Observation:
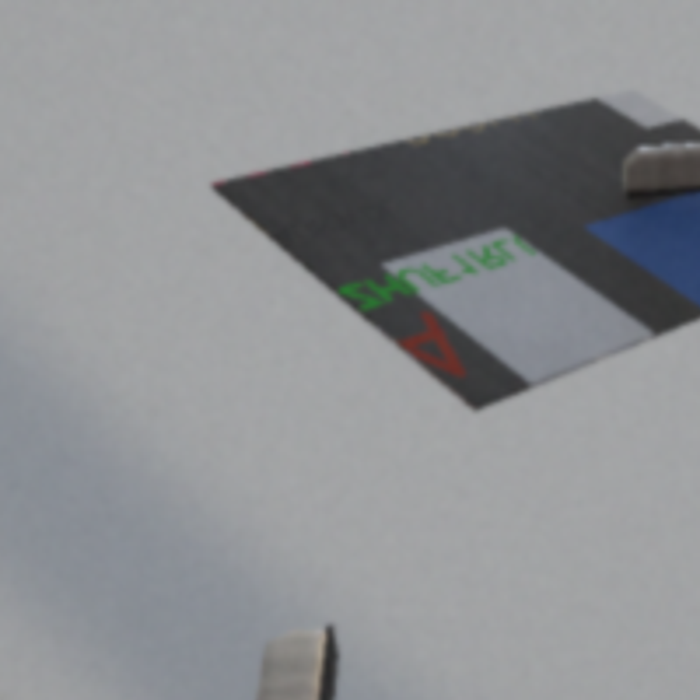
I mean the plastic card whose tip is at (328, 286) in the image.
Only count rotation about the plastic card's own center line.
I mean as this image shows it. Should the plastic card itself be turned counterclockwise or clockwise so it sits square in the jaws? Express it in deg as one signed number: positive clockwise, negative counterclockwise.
-15

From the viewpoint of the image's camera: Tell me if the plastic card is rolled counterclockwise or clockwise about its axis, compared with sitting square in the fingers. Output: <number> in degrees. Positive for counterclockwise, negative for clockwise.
-15

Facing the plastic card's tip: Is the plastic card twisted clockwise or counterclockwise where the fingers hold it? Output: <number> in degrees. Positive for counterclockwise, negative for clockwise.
-15
